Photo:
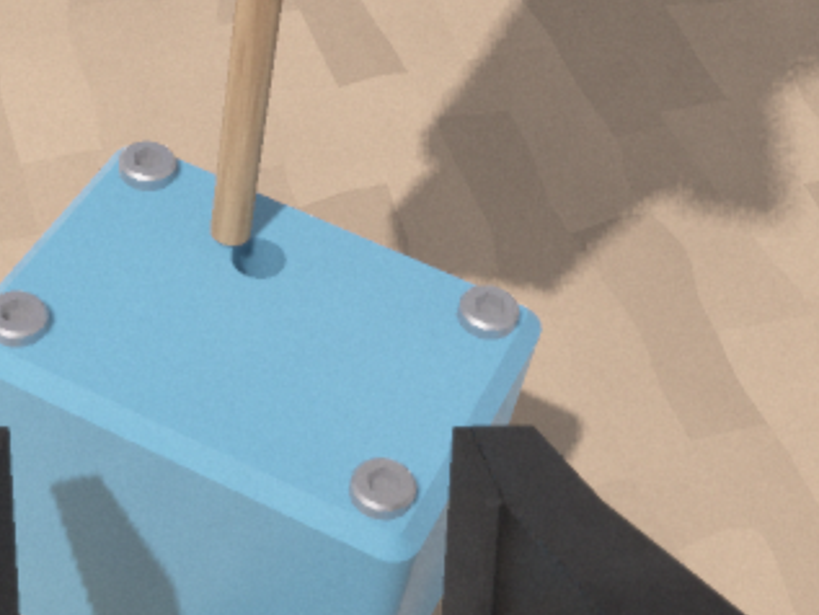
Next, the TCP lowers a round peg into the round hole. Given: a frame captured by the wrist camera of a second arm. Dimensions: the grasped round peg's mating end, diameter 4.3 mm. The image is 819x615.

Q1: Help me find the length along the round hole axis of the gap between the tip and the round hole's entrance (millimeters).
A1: 0 mm
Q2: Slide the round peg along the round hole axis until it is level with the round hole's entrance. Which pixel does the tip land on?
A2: [229, 237]
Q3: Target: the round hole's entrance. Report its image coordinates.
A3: [258, 258]
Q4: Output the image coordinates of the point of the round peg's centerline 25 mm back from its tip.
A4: [256, 19]
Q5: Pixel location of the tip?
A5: [230, 234]
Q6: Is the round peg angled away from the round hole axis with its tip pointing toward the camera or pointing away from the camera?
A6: Toward
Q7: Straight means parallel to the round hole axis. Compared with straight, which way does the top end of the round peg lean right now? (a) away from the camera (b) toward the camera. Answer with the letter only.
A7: a
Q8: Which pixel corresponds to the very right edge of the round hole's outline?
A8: [286, 261]
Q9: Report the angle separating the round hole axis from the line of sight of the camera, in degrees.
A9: 45°
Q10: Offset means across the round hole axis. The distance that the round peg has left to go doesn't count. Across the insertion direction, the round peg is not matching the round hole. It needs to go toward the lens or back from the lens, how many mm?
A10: Toward the lens, 3 mm.
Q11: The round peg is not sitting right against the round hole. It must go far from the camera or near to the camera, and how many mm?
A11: Near to the camera, by 3 mm.
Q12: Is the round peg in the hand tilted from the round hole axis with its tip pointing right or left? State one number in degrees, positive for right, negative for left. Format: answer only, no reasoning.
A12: -1
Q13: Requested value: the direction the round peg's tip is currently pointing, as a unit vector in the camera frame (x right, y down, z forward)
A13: [-0.10, 0.66, 0.74]
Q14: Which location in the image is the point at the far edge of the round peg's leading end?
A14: [231, 222]
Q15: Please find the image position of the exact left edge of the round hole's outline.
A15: [230, 255]
